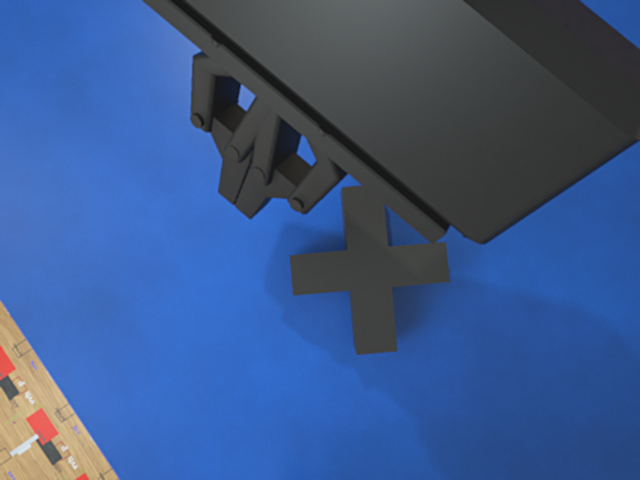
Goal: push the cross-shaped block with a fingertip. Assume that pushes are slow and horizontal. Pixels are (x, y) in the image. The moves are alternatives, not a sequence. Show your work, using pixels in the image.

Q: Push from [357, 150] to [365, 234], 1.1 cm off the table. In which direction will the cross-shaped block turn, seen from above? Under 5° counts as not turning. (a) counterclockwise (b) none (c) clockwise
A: Center of mass: [367, 268]
The line of the push goes through the center of mass.
That leaves almost no lever to turn it.
Answer: b

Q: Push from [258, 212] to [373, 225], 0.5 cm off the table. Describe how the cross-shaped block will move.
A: Center of mass: [367, 268]
Looking along the push, its line passes 2.2 cm left of the center of mass.
Pushing on the left turns it clockwise.
Answer: It slides, and turns clockwise by about 45° (seen from above).

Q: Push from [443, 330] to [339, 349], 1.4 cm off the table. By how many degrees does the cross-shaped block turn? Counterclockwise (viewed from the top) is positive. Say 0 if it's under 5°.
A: Center of mass: [367, 268]
Looking along the push, its line passes 3.7 cm left of the center of mass.
Pushing on the left turns it clockwise.
Answer: -37

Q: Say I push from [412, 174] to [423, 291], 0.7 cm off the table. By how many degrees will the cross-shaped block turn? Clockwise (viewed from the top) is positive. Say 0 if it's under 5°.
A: Center of mass: [367, 268]
Looking along the push, its line passes 2.8 cm left of the center of mass.
Pushing on the left turns it clockwise.
Answer: 36

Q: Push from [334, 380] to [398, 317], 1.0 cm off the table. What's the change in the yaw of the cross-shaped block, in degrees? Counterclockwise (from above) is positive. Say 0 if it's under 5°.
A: Center of mass: [367, 268]
Looking along the push, its line passes 2.8 cm right of the center of mass.
Pushing on the right turns it counterclockwise.
Answer: 35

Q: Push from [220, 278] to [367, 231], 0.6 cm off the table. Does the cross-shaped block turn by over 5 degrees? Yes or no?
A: Center of mass: [367, 268]
Looking along the push, its line passes 1.8 cm left of the center of mass.
Pushing on the left turns it clockwise.
Answer: Yes

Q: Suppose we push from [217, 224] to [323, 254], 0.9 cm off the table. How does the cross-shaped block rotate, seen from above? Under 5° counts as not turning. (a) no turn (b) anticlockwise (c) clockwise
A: Center of mass: [367, 268]
The line of the push goes through the center of mass.
The fingertip meets that side 69° from head-on, so it slides along it, and the force ends up right of the center of mass.
That turns it counterclockwise.
Answer: b

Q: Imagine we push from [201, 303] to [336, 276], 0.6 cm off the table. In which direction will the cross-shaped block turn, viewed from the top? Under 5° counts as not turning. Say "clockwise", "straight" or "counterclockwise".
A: Center of mass: [367, 268]
Looking along the push, its line passes 0.1 cm right of the center of mass.
That leaves almost no lever to turn it.
Answer: straight
